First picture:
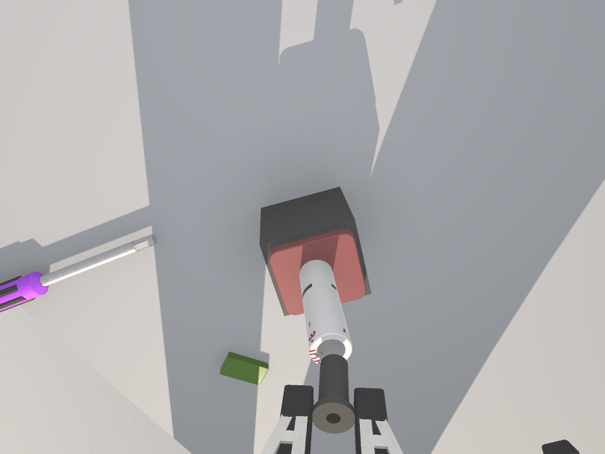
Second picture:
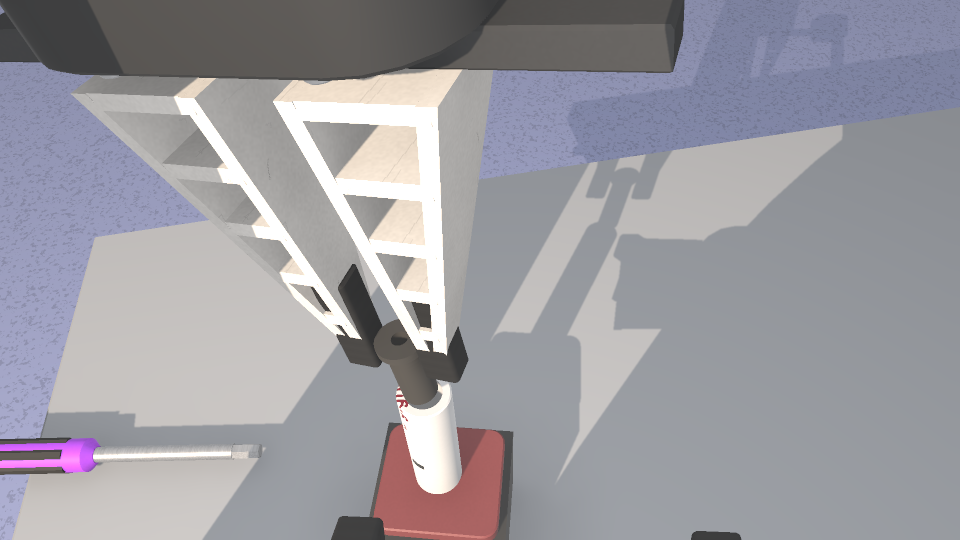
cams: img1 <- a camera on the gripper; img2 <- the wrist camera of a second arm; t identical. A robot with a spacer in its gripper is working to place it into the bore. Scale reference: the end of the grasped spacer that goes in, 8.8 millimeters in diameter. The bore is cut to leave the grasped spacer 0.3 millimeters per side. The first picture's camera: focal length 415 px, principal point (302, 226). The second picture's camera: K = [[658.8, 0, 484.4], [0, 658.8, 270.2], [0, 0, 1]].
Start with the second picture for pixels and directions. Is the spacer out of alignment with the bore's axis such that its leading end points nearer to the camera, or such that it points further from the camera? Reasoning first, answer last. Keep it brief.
If it were straight, the spacer would be seen about 32° from end-on
It's seen about 38° from end-on
Its rear end leans 38 - 32 = 6° further from the camera, so its leading end points nearer to the camera
So: Nearer

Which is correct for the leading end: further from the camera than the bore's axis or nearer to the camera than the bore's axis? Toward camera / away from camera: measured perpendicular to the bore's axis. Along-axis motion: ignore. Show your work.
The second picture: leading end at (420, 389), bore at (423, 392)
The first picture: leading end at (334, 364), bore at (331, 350)
Let g be the gap along the axis, d the offset away from the second picture's camera, and s the offset to the right in the second picture
s ≈ -0.6 mm
In the second picture it looks 0.9 mm out along the axis: 0.52 g + 0.85 d = 0.9
In the first picture it looks 4.3 mm out along the axis: 0.68 g - 0.68 d - 0.28 s = 4.3
Solving: g = 4.4 mm, d = -1.6 mm
So: Nearer

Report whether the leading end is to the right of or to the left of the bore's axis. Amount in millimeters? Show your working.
Leading end at (420, 389), bore at (423, 392)
Gap along the axis ≈ 4.5 mm
Pushed straight in, it lands at (422, 398)
Its miss has a component of 2.5 px to the left
Scale that way ≈ 4.02 px/mm
Offset = 2.5 / 4.02 = 0.6 mm
So: Left, 0.6 mm
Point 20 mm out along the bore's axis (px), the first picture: (340, 400)
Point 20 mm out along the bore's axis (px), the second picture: (415, 347)
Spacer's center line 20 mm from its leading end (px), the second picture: (399, 338)
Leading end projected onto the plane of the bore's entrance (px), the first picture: (332, 354)

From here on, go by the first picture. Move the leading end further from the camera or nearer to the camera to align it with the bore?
Nearer

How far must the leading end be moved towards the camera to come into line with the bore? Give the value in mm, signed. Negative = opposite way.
1.8
